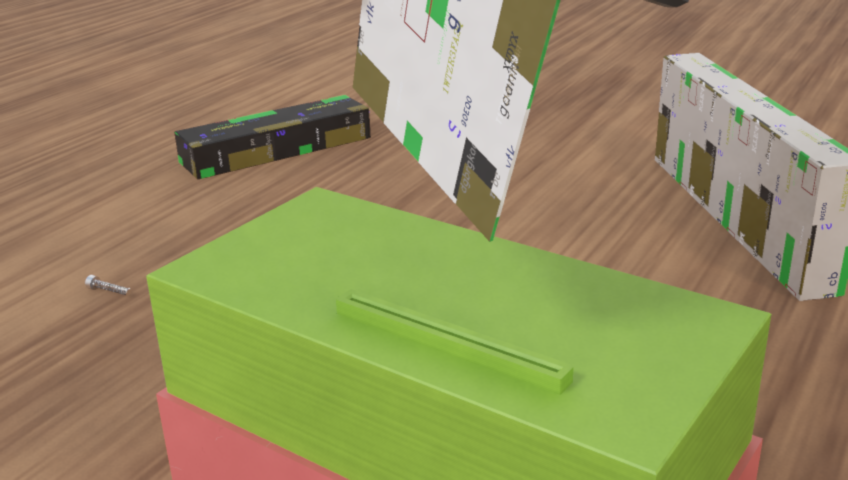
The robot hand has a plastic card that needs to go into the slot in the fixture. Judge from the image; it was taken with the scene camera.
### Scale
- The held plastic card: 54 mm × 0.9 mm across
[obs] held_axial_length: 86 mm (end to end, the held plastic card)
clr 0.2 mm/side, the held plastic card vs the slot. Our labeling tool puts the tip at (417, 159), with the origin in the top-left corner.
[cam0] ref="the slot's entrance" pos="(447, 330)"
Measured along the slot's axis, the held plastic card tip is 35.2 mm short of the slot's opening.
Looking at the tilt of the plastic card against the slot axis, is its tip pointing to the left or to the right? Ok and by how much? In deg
Left, 10°

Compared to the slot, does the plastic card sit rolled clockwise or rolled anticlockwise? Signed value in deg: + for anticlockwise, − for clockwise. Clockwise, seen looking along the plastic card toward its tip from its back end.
-20

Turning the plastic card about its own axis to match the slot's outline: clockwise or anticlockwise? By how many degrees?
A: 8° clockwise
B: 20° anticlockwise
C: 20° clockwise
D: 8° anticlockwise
B

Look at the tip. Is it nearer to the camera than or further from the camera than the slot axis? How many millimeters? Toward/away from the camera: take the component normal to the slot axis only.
Further, 12.6 mm

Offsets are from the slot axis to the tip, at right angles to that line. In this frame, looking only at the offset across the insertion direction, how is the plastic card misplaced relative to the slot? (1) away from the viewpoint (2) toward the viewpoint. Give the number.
1
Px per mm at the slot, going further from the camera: 2.5
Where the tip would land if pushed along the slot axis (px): (422, 301)

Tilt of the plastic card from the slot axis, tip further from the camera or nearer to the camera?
Further

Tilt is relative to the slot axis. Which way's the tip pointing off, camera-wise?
Away from the camera.
